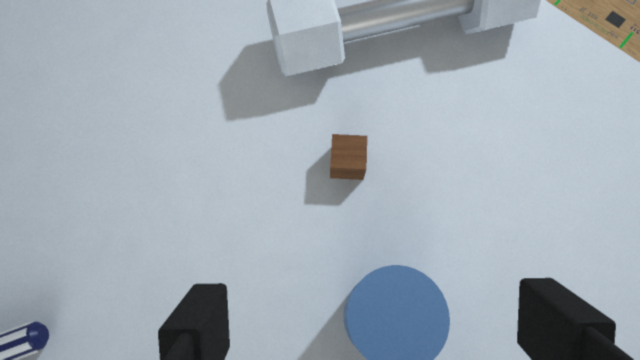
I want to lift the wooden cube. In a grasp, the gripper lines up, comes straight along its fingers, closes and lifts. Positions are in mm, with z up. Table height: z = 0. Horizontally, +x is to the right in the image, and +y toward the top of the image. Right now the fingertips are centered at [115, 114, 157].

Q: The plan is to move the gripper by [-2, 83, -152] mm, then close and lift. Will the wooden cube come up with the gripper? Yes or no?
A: No
